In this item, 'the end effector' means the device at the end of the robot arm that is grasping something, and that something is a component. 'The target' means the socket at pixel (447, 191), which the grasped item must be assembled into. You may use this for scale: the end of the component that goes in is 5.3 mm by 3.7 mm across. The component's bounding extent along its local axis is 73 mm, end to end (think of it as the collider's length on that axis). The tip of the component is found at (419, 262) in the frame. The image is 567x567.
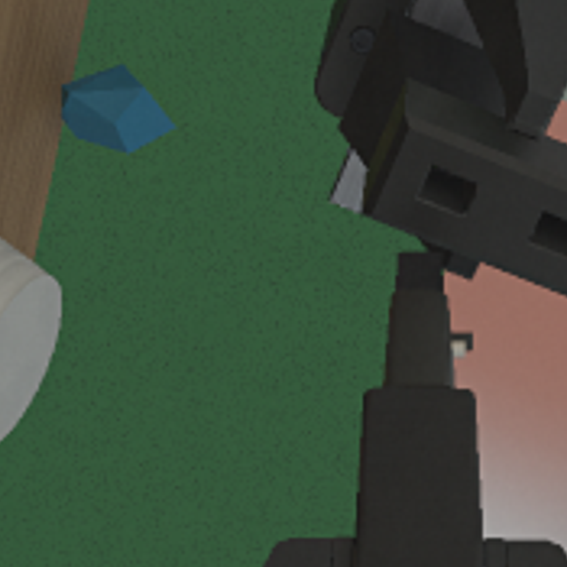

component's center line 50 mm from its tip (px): (419, 484)
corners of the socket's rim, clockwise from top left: (431, 166), (477, 185), (463, 216), (417, 197)
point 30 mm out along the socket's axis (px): (448, 289)
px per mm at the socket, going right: 8.6
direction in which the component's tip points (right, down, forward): [-0.02, -0.42, 0.91]
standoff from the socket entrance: 1.3 mm
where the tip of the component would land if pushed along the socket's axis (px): (419, 258)
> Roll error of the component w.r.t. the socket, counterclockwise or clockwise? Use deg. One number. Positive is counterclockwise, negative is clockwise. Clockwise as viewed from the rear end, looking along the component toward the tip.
22
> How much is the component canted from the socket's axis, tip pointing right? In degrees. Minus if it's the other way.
-1
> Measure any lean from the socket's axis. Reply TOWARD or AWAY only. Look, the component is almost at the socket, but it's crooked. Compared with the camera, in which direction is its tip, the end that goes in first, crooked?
TOWARD
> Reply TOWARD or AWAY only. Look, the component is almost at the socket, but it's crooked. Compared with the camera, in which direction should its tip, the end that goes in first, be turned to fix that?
AWAY
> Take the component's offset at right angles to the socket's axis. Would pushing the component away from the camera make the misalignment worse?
Yes
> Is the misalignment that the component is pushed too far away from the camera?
Yes
